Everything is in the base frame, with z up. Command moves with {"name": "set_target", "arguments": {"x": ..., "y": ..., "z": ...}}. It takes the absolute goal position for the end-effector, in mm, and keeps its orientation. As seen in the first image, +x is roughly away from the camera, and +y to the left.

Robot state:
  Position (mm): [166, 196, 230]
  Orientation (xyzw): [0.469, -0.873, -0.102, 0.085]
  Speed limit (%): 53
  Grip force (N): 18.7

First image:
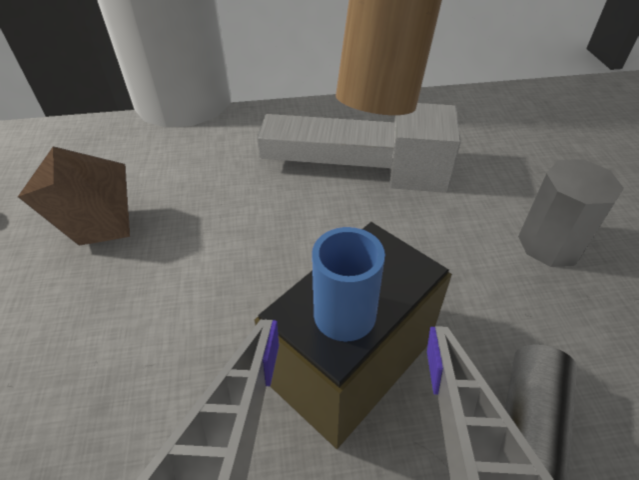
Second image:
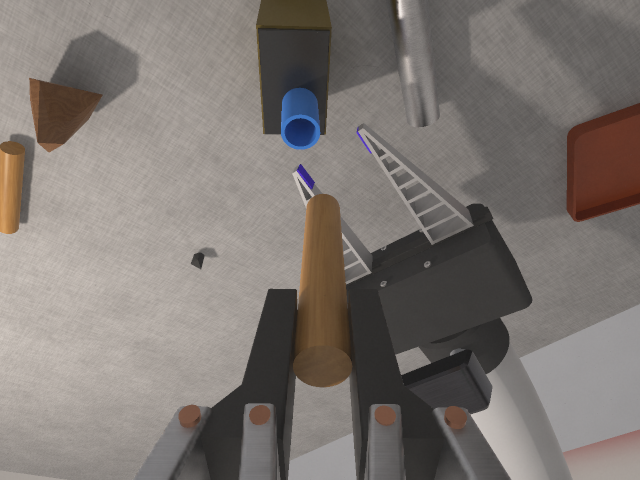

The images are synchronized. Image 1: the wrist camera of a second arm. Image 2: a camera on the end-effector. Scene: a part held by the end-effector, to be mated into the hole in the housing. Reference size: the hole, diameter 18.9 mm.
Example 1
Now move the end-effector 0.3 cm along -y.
{"name": "set_target", "arguments": {"x": 166, "y": 193, "z": 230}}
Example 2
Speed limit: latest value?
53%
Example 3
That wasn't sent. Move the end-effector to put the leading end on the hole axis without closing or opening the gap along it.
{"name": "set_target", "arguments": {"x": 178, "y": 201, "z": 230}}
